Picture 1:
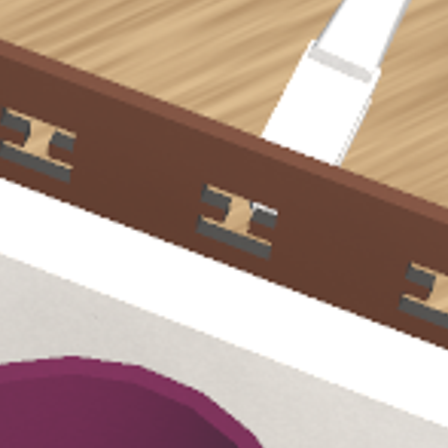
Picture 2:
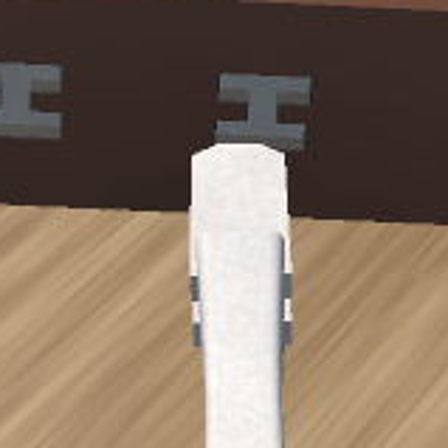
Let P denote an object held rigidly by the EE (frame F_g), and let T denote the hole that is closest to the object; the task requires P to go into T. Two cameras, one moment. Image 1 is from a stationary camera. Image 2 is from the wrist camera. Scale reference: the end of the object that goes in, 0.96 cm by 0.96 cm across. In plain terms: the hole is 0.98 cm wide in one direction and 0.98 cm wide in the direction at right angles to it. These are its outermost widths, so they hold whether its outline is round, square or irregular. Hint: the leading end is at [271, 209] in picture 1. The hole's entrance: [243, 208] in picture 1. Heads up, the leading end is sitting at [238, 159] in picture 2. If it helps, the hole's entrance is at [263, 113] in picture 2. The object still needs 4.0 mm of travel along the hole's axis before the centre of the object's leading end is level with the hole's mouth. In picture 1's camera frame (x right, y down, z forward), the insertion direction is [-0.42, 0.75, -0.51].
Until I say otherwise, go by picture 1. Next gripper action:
Twist the object 5.2° clockwise, as seen from its rear end. Move the object 3.1 mm left and 2.8 mm closer to the camera. Then push it straight in.
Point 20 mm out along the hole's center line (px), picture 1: [303, 92]
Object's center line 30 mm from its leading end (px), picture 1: [359, 38]
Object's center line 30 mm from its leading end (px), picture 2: [242, 364]
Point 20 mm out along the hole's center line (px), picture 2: [268, 237]
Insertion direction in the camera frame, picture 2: [0.01, -0.62, 0.78]
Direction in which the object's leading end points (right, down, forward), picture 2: [0.01, -0.62, 0.78]
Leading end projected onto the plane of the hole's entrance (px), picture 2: [237, 136]
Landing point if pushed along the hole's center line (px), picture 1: [259, 232]
